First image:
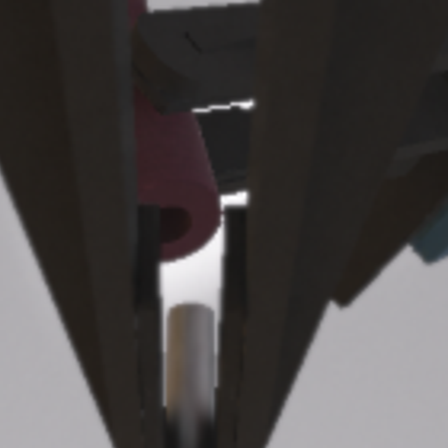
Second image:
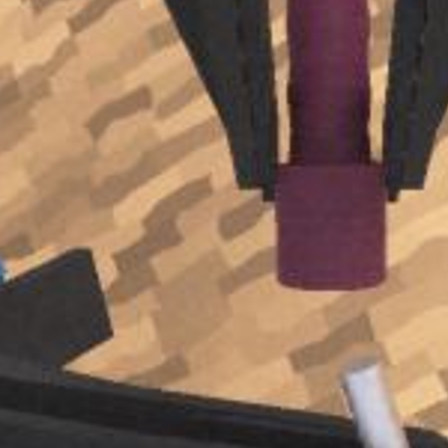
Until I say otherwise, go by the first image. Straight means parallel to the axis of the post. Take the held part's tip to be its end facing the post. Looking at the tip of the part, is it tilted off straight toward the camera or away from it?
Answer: Toward

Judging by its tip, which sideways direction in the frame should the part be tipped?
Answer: Left

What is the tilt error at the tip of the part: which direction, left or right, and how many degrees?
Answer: Right, 12.2°

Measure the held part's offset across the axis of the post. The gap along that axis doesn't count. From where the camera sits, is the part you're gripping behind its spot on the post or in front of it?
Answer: In front

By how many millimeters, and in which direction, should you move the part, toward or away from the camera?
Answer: 2 mm away from the camera

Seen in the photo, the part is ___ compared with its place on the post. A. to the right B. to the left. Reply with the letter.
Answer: B

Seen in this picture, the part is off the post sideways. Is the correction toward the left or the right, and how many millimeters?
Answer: Toward the right, 3 mm

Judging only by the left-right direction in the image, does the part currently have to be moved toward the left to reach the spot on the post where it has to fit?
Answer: No
